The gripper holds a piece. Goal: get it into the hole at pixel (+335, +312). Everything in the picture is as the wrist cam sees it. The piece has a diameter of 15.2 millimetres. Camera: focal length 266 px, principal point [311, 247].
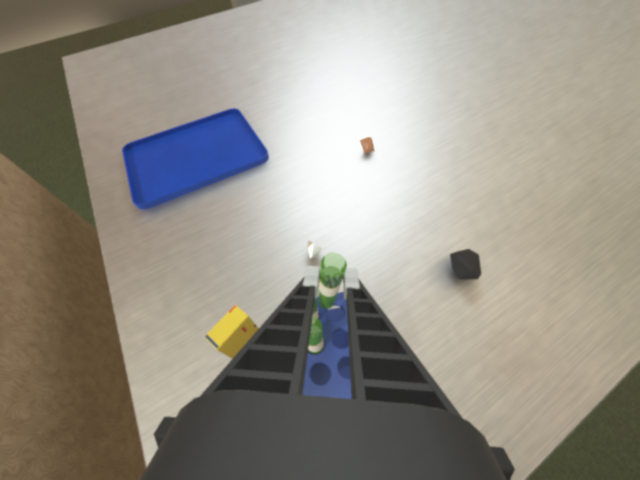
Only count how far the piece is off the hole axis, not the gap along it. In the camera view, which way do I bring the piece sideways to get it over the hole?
To the right

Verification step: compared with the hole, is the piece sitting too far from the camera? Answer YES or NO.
YES

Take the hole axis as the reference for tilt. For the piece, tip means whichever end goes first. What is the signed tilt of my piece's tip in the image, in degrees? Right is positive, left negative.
-4°

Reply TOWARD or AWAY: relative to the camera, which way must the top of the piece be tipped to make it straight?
AWAY
